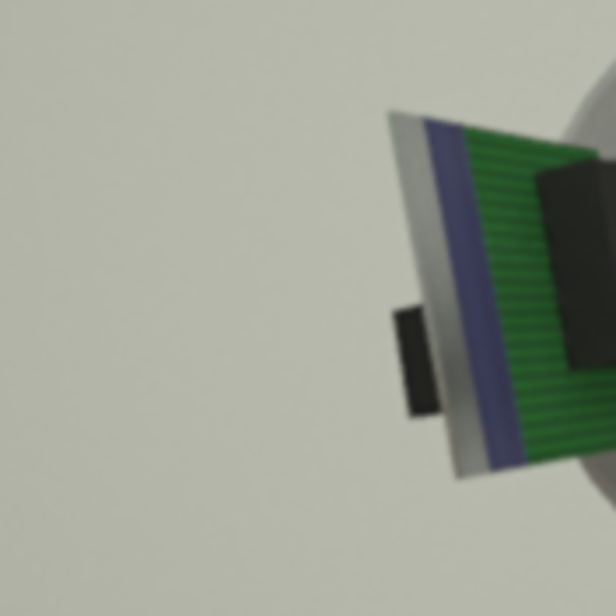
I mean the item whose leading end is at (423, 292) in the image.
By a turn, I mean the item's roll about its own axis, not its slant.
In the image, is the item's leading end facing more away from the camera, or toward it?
toward
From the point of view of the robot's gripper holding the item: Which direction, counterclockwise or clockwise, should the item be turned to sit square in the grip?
counterclockwise
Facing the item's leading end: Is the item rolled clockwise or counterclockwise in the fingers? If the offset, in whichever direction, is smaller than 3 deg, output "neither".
neither
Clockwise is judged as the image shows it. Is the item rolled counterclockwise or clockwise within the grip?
counterclockwise
